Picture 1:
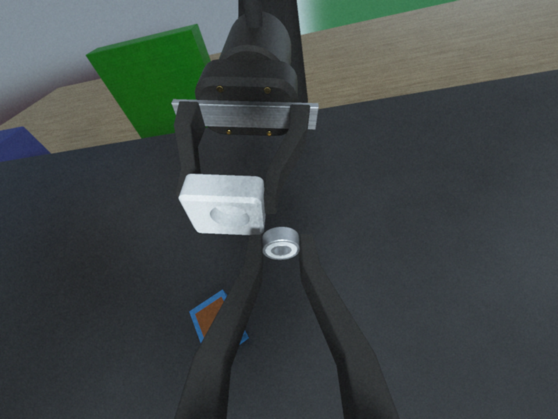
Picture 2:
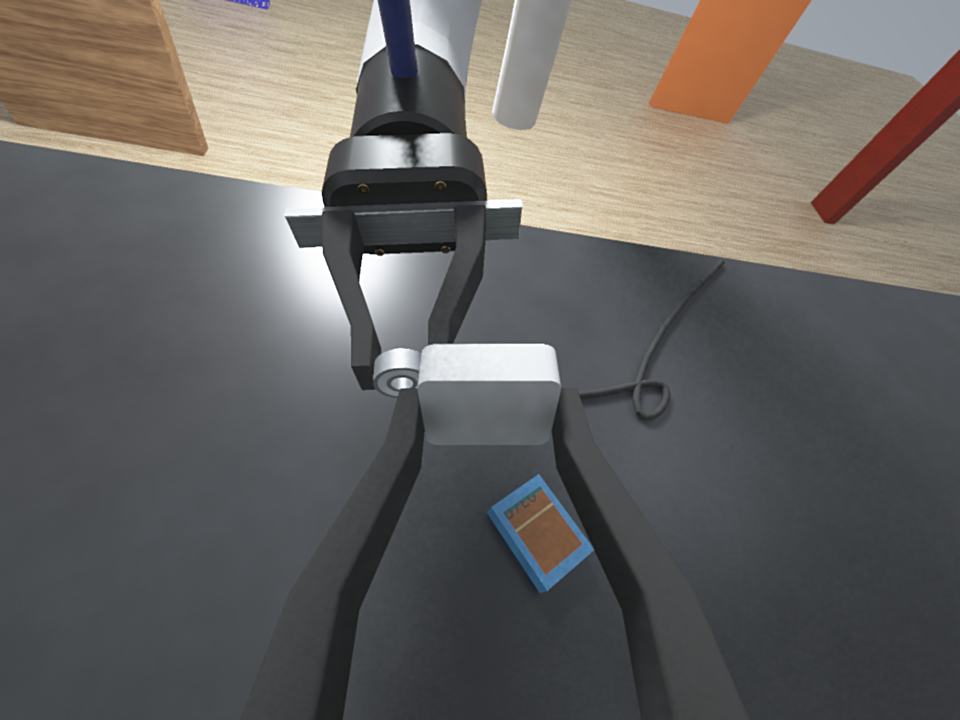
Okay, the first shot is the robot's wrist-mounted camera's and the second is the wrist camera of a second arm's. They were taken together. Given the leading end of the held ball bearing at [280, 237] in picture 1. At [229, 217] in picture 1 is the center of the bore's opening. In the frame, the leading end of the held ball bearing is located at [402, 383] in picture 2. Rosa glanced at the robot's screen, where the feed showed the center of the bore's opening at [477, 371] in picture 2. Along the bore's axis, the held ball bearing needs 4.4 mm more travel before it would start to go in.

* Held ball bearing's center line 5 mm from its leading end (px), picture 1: [281, 245]
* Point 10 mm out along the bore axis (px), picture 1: [226, 233]
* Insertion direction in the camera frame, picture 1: [0.05, -0.82, 0.57]
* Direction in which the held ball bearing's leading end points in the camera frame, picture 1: [-0.05, -0.77, 0.64]
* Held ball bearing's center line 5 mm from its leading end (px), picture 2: [402, 372]
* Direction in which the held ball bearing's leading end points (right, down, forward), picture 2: [0.10, 0.80, -0.59]
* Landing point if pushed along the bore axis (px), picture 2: [400, 393]
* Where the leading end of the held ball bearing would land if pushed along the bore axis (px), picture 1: [280, 230]
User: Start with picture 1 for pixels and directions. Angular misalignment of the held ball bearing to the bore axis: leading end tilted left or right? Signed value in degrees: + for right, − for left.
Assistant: -5
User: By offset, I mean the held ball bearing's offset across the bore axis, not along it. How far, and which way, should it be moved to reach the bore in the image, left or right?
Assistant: 29 mm left
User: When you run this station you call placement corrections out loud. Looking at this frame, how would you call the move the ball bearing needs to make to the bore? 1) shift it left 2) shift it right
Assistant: 1
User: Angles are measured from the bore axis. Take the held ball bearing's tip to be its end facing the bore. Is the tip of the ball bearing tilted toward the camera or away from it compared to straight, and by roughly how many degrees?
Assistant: Away from the camera, 6°
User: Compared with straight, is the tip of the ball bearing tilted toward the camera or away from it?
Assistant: The tip is tilted 6° away from the camera.
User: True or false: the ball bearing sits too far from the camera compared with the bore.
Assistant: True
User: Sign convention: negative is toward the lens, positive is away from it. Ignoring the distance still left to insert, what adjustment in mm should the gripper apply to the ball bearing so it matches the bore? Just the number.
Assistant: -8
